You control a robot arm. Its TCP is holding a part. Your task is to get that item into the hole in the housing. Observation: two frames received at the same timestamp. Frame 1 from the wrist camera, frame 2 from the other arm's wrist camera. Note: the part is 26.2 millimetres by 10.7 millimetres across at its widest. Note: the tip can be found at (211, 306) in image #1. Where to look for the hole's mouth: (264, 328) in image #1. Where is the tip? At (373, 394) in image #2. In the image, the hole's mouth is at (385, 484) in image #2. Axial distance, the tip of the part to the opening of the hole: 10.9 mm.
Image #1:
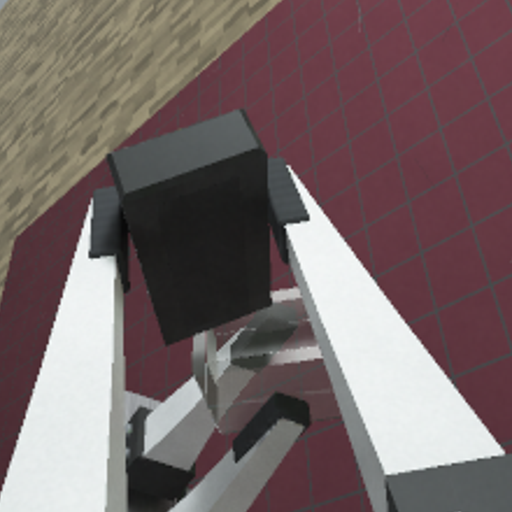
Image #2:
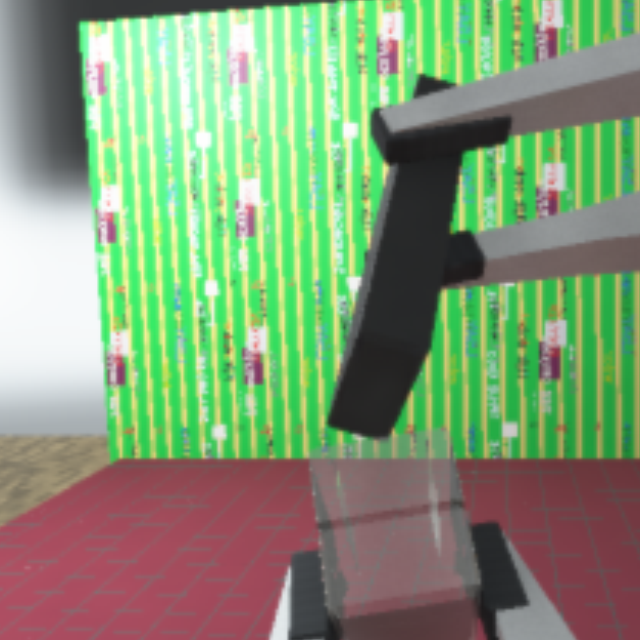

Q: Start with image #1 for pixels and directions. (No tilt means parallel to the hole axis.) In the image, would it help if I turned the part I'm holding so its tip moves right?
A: Yes

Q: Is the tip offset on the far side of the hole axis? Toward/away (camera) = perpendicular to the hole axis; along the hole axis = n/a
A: Yes

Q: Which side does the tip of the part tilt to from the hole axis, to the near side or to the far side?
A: Far side

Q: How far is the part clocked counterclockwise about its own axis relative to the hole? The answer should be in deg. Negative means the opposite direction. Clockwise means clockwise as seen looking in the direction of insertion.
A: +17

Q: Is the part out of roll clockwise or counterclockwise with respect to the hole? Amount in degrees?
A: Counterclockwise, 17 deg

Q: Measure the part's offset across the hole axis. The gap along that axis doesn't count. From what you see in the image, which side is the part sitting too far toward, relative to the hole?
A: The left

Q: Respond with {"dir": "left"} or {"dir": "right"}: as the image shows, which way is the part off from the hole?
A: {"dir": "left"}

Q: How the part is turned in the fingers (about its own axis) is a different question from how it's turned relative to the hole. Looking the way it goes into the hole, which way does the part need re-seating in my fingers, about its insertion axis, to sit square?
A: Clockwise

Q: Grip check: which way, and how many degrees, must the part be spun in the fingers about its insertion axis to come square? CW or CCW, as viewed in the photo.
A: CW 11°
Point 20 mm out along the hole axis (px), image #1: (243, 270)
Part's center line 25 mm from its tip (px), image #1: (202, 257)
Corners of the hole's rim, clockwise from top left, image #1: (206, 314), (320, 295), (328, 343), (206, 362)
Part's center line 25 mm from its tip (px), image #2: (397, 278)
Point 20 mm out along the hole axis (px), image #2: (367, 374)
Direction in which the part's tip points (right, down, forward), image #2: [-0.19, 0.77, -0.61]
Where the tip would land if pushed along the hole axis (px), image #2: (384, 459)
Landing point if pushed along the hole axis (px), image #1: (223, 336)
